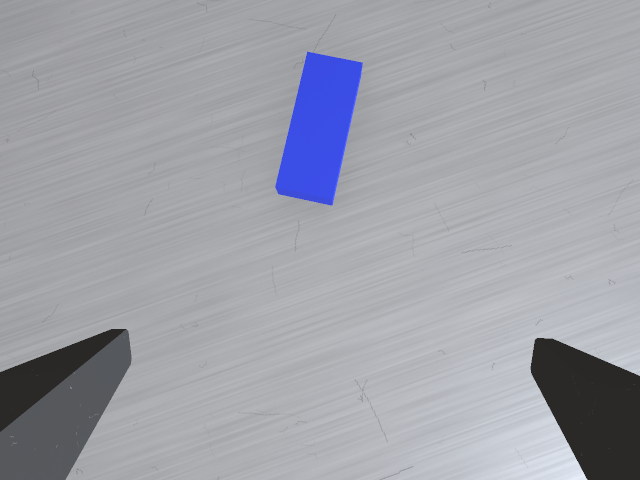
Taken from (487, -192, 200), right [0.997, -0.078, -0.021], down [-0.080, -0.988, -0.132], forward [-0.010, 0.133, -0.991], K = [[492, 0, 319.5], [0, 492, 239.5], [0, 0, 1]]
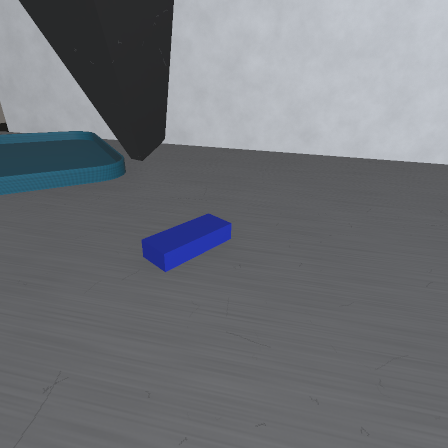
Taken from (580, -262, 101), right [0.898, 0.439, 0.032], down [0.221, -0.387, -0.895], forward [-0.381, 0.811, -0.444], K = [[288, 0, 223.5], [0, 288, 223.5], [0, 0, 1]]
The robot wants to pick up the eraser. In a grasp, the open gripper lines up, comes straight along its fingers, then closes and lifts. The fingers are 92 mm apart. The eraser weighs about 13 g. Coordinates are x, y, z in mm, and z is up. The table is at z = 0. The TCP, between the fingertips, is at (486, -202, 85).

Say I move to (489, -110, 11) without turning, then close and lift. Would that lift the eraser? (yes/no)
yes

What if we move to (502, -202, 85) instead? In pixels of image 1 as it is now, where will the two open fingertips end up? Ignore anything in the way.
(198, 339) and (602, 348)

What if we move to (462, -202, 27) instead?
(126, 337) and (391, 343)

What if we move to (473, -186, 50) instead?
(131, 286) and (433, 291)
